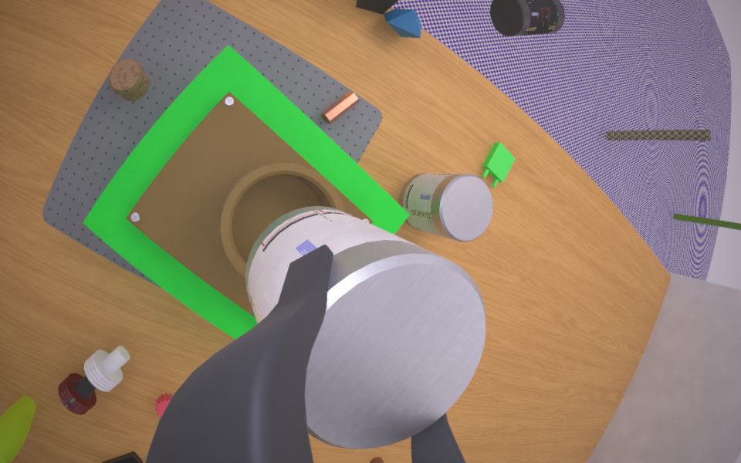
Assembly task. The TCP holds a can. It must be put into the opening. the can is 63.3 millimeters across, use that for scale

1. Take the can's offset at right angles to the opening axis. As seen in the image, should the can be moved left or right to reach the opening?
Left
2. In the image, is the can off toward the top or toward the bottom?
Bottom
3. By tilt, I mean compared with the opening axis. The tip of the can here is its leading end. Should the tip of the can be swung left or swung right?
It should be swung right.
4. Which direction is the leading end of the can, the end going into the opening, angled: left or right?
left
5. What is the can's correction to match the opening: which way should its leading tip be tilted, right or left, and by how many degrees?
Right, 2 degrees
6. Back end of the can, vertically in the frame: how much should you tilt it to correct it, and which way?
4°, up
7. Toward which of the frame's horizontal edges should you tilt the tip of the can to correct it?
Toward the bottom edge
